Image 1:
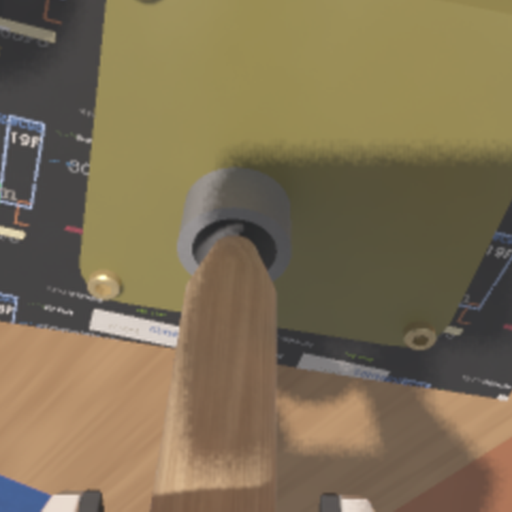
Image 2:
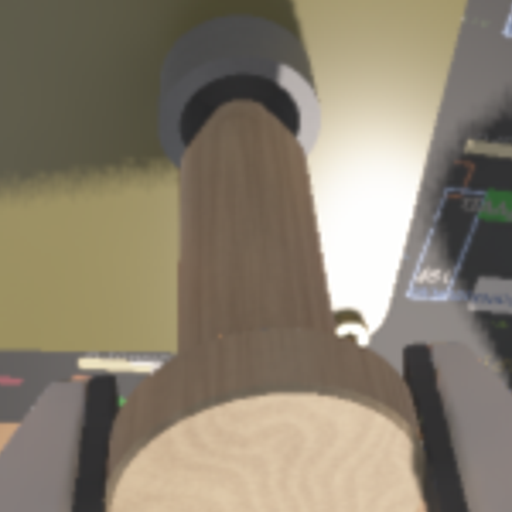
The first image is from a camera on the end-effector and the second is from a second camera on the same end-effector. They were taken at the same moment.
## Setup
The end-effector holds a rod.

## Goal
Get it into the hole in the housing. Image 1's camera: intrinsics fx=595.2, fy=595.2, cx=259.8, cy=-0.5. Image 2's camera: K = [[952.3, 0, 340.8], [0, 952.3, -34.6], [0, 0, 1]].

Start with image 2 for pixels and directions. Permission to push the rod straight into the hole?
Yes. It's lined up and straight, so push it straight in.
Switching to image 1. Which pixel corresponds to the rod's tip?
x=234, y=251
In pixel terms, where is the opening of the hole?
x=234, y=250
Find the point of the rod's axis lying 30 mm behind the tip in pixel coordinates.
x=218, y=442
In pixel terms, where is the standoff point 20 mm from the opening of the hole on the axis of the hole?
x=225, y=364
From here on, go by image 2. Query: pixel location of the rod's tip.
x=240, y=125
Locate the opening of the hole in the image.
x=240, y=125
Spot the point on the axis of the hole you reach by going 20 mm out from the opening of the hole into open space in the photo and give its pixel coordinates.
x=249, y=239
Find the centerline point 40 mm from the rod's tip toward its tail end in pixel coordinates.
x=262, y=405
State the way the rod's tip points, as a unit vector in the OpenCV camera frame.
[-0.14, -0.44, 0.89]
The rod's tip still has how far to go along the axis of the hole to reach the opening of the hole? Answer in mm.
0.1 mm
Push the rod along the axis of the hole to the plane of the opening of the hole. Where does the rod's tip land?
x=240, y=125
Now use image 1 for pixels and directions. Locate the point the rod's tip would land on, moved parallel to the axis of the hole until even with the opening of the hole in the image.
x=234, y=250
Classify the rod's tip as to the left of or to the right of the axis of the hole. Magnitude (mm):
0.0 mm
